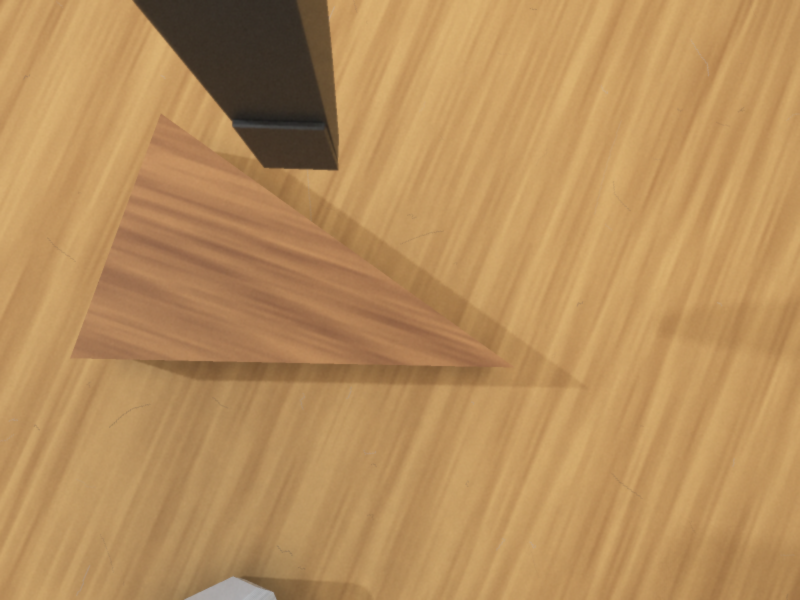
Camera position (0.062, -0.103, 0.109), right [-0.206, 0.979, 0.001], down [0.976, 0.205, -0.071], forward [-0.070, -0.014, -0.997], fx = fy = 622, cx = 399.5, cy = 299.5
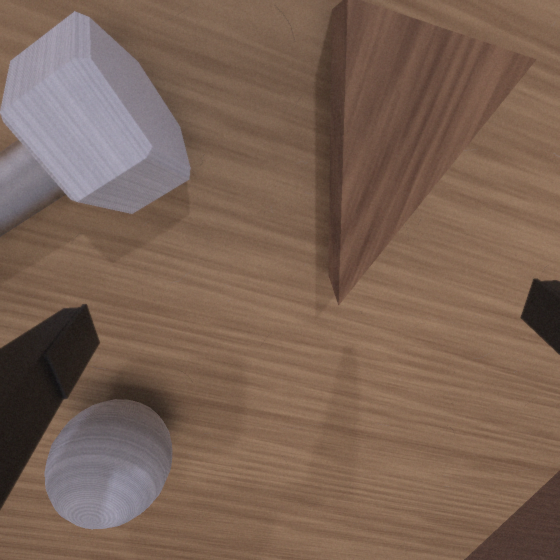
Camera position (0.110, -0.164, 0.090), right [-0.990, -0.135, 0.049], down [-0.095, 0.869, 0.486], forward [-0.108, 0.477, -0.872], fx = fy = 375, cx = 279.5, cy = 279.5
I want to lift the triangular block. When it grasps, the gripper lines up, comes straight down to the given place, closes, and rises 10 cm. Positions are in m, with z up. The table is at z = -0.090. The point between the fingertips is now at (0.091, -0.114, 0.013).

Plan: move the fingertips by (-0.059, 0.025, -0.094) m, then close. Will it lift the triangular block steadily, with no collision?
Yes.
